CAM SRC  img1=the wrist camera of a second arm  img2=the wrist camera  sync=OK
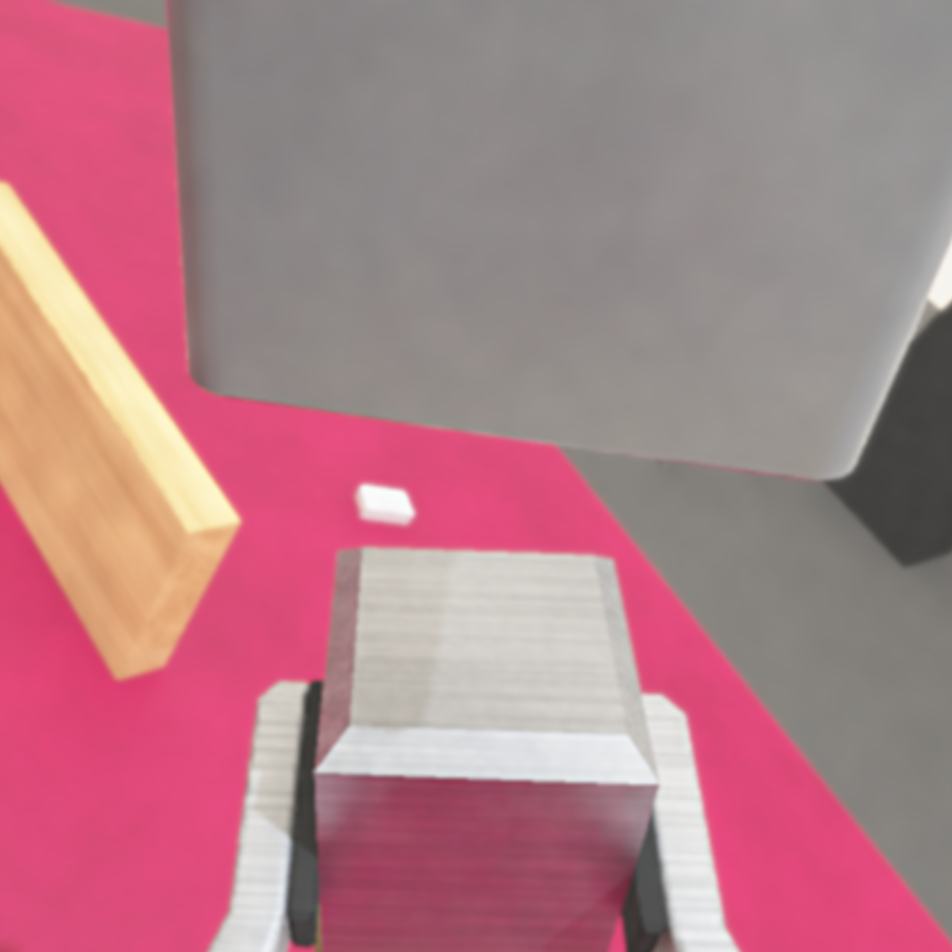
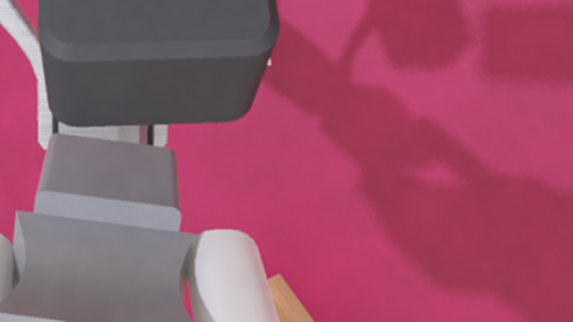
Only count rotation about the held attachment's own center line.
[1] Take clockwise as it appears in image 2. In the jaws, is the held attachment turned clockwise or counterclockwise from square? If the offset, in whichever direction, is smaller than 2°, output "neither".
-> clockwise

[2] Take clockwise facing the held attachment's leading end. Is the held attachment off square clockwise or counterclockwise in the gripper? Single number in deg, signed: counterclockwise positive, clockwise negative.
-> 7

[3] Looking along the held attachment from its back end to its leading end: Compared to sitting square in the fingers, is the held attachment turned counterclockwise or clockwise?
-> clockwise

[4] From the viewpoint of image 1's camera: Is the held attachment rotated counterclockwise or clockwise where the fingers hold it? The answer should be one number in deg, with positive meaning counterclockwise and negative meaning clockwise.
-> -7

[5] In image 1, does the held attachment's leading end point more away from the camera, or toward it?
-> away
